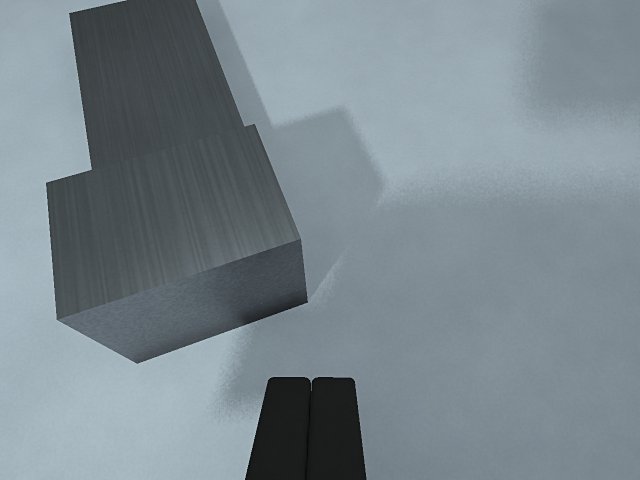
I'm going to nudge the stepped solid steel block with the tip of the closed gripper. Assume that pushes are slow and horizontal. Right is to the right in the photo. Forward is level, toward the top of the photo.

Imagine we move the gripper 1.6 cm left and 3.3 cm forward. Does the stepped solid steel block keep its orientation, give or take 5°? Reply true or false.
true
